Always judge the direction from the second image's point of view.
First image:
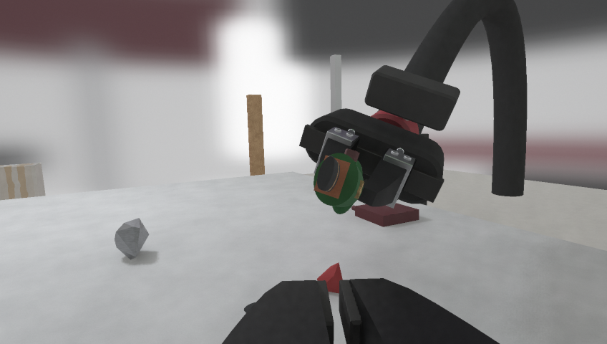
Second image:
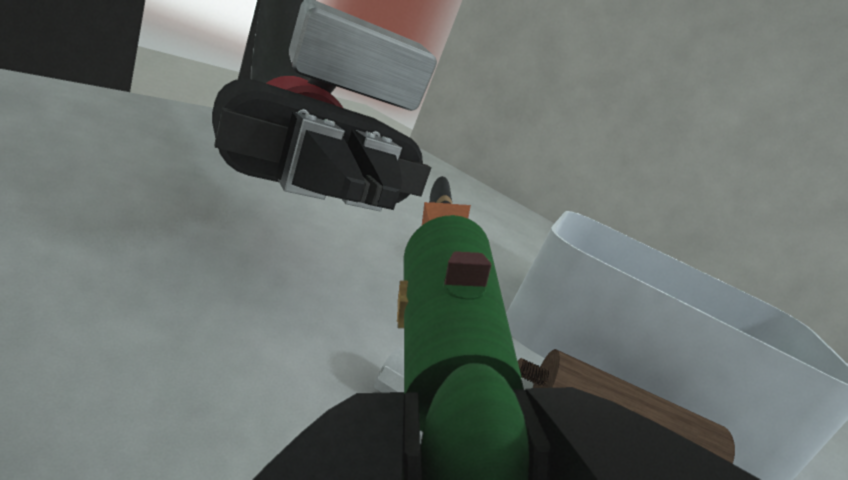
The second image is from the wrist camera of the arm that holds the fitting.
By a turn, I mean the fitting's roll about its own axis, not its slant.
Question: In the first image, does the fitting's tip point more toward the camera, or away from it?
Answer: toward
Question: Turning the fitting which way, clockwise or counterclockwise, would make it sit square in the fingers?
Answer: counterclockwise
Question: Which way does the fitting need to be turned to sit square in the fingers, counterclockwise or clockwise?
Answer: counterclockwise
